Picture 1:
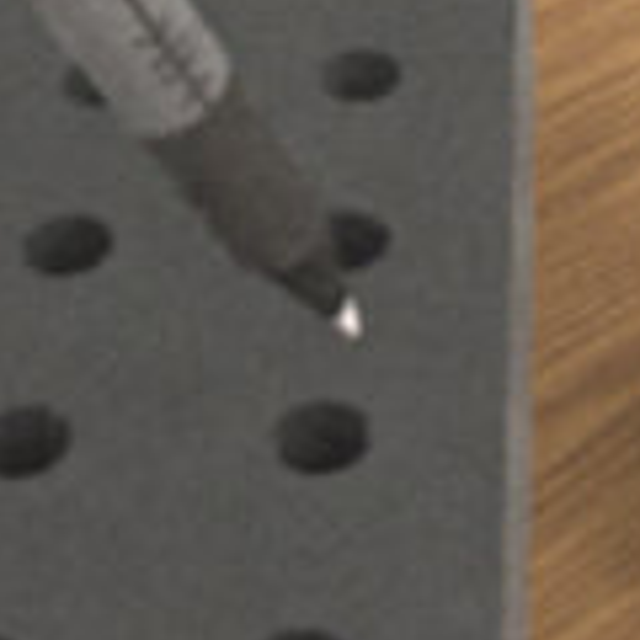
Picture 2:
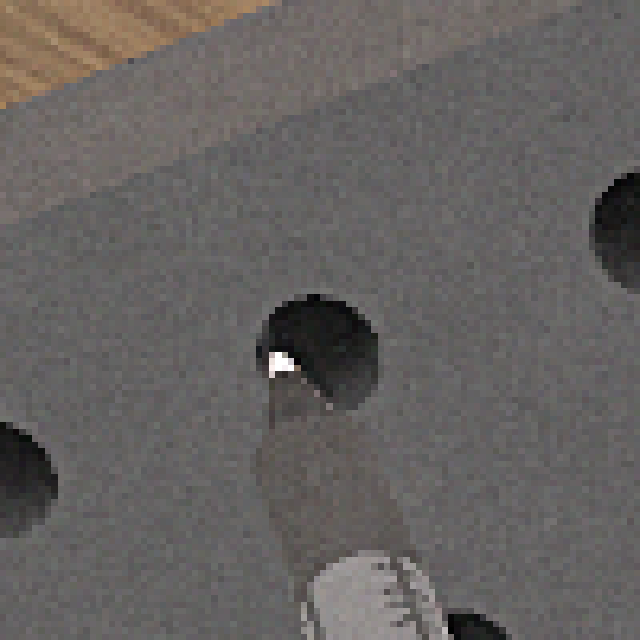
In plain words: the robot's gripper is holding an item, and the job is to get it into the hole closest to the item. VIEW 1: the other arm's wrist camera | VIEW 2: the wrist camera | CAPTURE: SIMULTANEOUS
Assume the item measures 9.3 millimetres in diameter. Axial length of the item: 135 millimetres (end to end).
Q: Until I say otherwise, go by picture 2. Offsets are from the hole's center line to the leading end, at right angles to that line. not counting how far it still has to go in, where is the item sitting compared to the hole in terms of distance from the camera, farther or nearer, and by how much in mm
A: nearer, 3.3 mm
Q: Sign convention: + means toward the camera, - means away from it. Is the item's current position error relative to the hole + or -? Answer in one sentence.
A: The error is +.
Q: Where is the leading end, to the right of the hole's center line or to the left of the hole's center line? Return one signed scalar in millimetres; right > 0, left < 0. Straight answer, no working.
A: -3.2
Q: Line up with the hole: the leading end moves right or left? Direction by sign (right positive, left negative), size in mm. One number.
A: +3.2
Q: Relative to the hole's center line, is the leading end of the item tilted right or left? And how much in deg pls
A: 17.1° left
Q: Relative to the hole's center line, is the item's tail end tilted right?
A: yes
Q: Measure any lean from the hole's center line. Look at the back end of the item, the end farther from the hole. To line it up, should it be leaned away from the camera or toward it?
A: Toward it
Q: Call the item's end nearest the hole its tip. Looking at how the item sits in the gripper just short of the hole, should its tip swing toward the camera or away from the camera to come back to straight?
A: Its tip should swing 14.0° away from the camera.
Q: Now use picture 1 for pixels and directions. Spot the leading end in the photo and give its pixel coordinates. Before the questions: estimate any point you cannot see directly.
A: (353, 331)
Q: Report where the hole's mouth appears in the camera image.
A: (321, 437)
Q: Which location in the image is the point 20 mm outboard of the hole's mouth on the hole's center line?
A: (291, 270)
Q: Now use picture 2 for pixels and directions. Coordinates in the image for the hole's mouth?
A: (319, 357)
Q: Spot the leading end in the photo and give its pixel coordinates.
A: (277, 358)
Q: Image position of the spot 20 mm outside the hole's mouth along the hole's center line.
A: (308, 443)
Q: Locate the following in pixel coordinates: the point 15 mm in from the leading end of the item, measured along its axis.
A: (321, 479)
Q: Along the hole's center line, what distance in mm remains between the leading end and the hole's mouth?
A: 12.3 mm
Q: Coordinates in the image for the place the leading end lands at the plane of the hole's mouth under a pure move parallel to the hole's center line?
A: (286, 309)
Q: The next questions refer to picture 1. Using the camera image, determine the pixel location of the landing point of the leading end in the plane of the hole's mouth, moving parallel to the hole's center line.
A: (368, 430)
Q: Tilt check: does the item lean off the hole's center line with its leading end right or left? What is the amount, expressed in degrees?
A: 21.7° right
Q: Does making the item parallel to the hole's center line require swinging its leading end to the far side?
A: no
